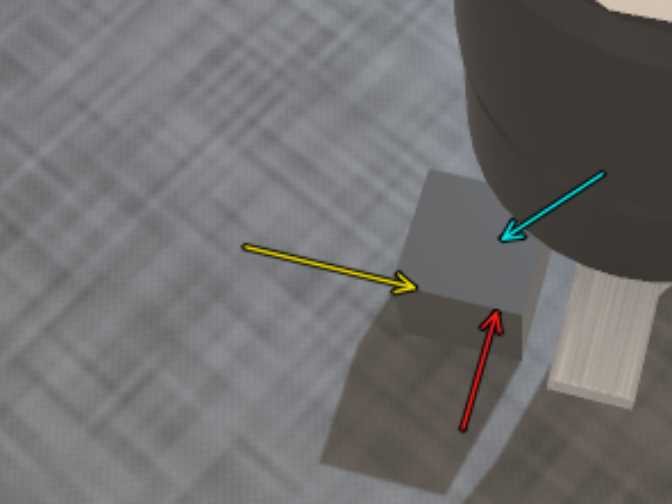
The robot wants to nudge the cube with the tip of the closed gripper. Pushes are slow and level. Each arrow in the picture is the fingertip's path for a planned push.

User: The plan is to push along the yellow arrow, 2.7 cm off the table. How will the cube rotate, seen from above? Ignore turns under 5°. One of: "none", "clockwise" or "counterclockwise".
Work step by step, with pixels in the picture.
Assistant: The push goes from [245, 246] to [413, 287].
In the picture, it goes mostly right.
The center of mass is at [476, 267]. Projected to the push's height, it's at [475, 248].
The push's line passes below the center of mass.
Pushing right, below the center of mass, turns it counterclockwise.
Answer: counterclockwise
